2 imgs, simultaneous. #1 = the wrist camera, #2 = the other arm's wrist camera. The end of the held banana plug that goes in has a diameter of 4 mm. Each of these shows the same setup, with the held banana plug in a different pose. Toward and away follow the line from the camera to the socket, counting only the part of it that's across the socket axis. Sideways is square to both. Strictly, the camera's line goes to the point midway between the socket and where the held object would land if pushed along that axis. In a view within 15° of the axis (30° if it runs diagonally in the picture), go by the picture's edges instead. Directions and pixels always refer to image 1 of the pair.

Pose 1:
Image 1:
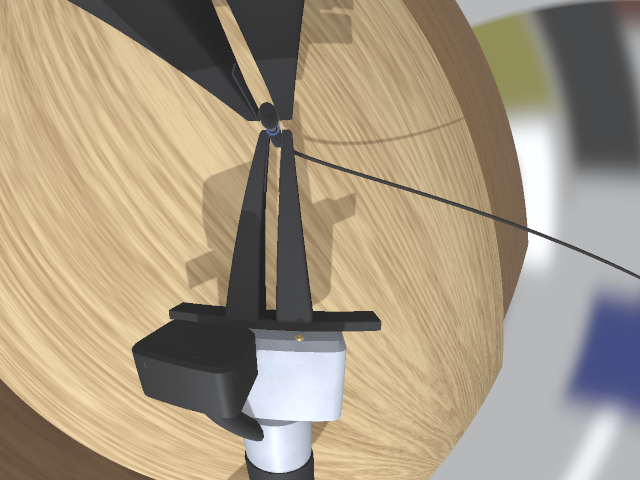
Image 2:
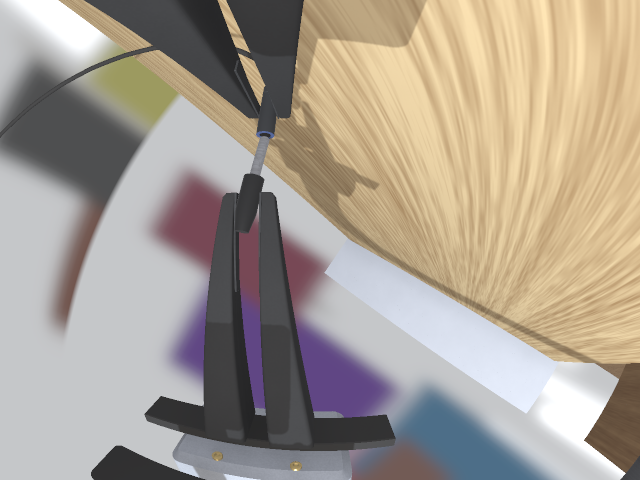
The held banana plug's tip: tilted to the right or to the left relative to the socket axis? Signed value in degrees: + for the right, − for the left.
-1.3
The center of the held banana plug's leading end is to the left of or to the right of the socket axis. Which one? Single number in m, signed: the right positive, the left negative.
-0.0001

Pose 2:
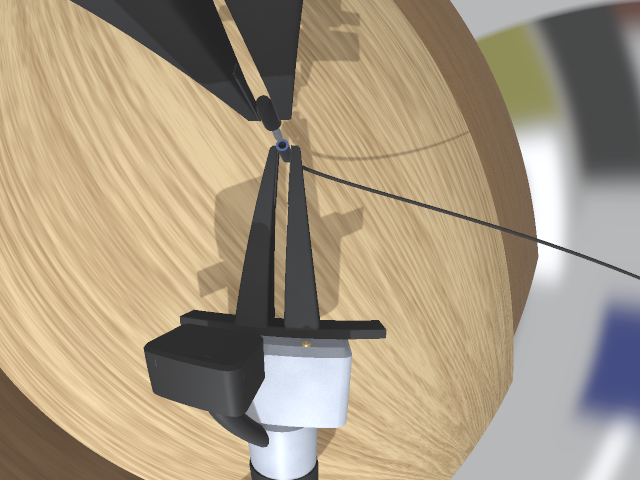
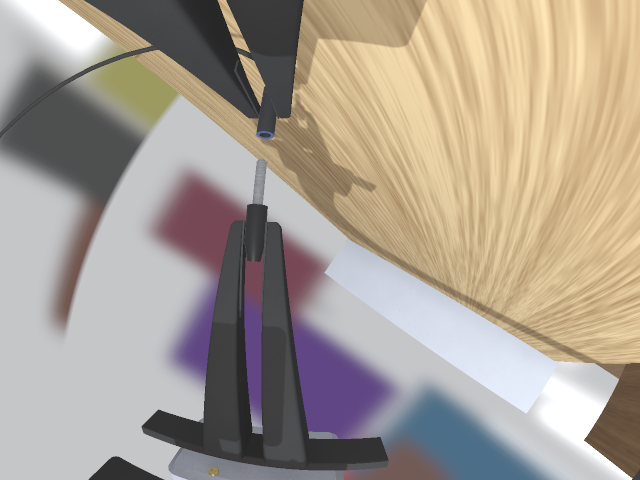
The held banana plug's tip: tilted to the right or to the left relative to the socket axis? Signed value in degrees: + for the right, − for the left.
0.0
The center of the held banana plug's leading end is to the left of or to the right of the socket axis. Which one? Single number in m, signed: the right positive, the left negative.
0.0000

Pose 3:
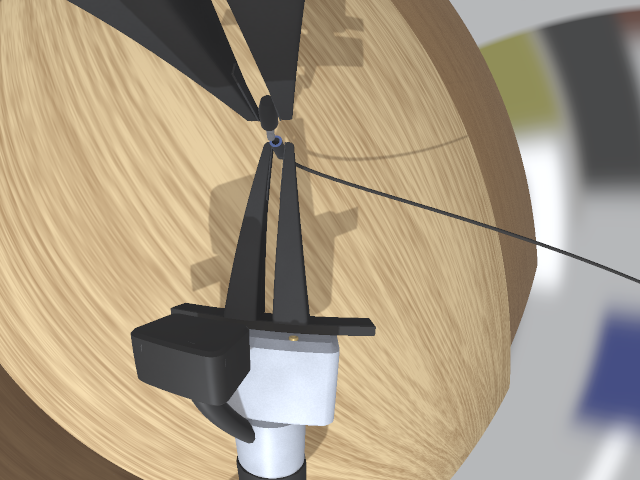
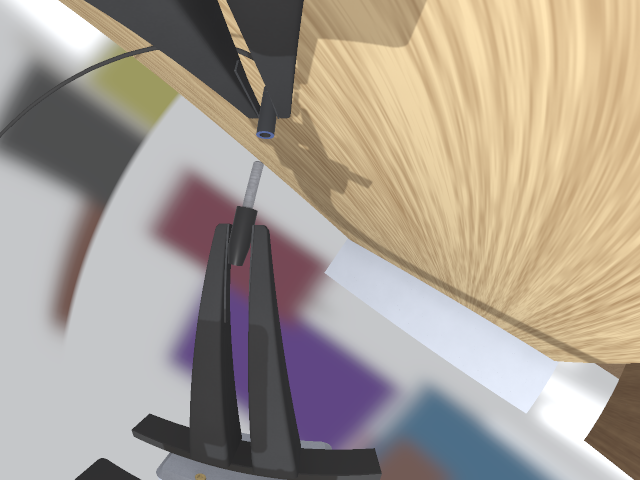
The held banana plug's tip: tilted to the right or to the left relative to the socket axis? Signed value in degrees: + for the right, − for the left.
-7.2
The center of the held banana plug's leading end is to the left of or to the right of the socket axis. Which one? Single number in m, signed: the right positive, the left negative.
-0.0015

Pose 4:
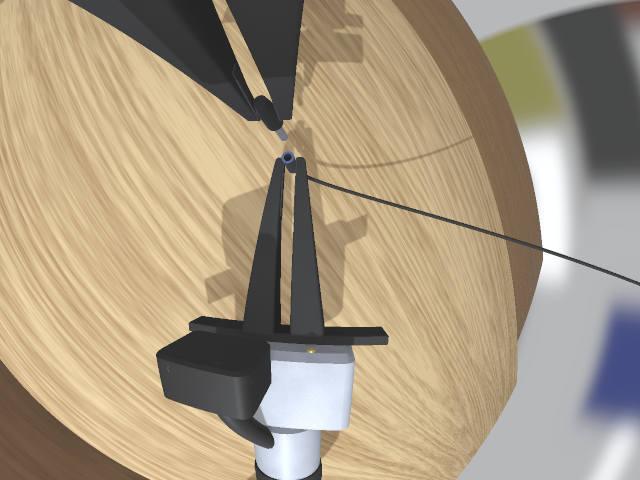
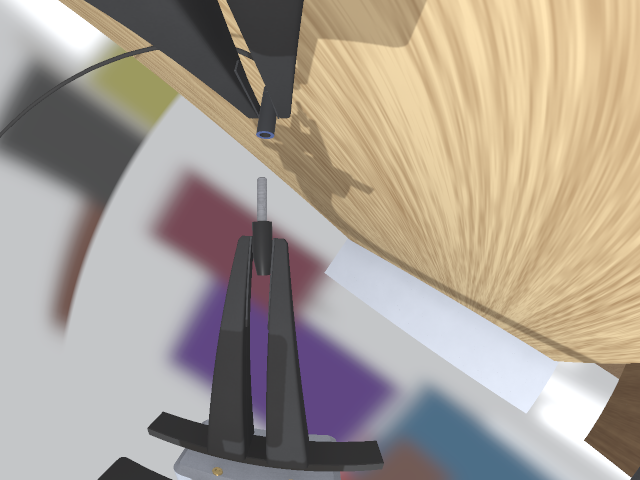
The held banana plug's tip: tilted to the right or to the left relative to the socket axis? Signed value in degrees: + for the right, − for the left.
4.4
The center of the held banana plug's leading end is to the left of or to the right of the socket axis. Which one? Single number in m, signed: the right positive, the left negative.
0.0027

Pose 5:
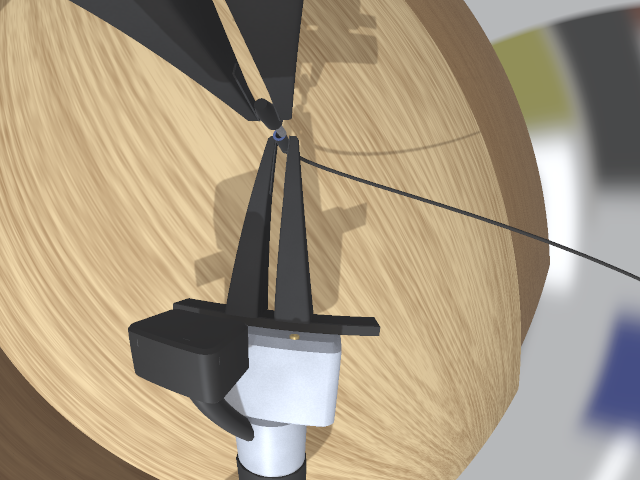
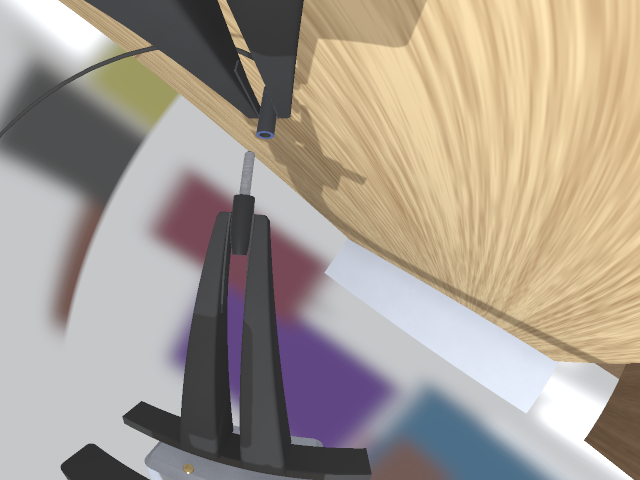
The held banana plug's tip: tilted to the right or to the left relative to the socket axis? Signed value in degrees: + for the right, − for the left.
3.6
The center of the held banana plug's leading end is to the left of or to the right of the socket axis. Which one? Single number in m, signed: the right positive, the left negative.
0.0020

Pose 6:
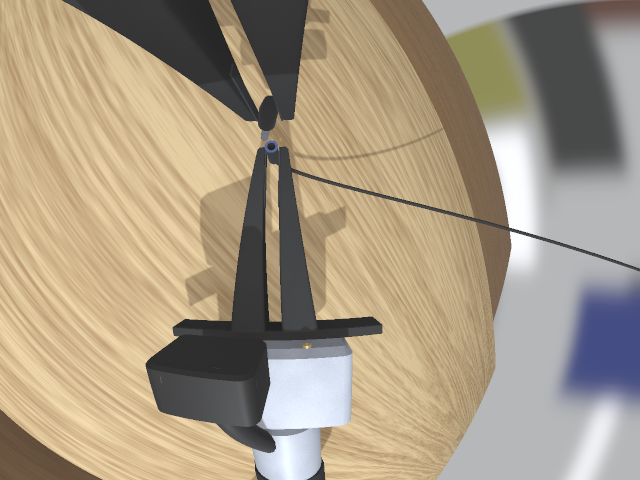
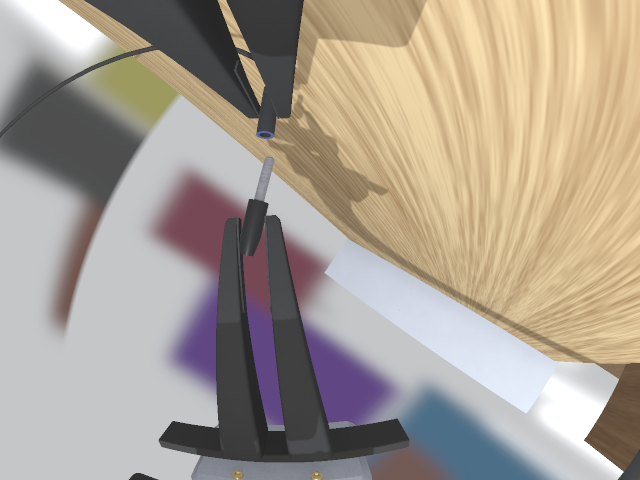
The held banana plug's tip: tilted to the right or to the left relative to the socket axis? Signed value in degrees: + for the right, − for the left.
-8.7
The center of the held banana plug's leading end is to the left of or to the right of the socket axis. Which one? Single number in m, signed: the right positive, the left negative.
-0.0023
